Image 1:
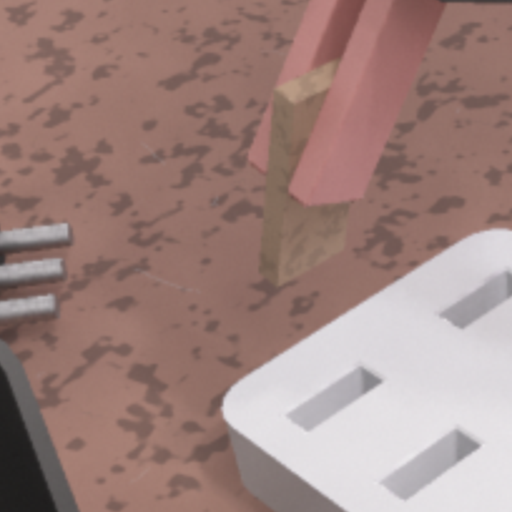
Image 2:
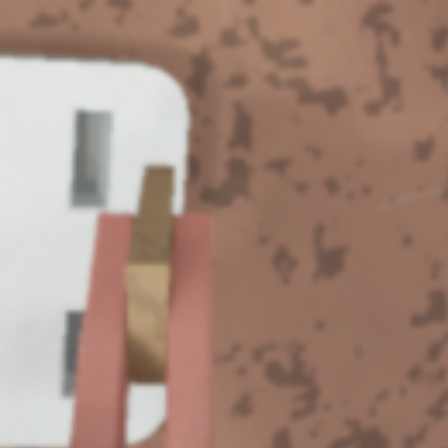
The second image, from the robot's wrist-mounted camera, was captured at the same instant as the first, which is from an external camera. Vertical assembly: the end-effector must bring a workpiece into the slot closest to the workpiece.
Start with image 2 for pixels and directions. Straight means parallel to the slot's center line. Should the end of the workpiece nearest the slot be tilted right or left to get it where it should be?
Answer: left

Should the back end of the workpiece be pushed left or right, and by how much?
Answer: Right, 15°

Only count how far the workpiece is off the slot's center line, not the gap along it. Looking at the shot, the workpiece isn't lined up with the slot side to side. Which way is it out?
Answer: Right

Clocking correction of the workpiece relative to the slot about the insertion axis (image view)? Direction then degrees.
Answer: CW 4 deg

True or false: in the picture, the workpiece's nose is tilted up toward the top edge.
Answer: True

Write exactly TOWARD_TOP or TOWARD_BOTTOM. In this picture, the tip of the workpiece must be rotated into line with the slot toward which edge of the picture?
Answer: TOWARD_BOTTOM

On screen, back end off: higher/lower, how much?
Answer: Lower, 6°

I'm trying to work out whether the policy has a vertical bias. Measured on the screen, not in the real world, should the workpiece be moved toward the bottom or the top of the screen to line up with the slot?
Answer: Top
